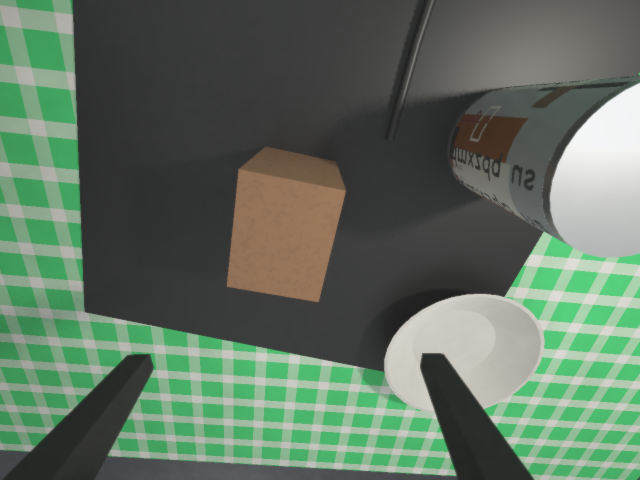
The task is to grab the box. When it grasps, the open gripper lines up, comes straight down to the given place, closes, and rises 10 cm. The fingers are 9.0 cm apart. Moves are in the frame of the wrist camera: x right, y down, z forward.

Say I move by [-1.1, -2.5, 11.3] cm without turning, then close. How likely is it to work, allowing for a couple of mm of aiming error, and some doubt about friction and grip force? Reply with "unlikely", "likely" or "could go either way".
could go either way

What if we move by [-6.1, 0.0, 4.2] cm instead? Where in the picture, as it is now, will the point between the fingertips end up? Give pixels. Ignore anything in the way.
[166, 325]

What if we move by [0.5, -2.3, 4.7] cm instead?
[307, 276]

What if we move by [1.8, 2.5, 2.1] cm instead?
[336, 400]

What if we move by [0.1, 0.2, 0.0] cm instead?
[289, 365]
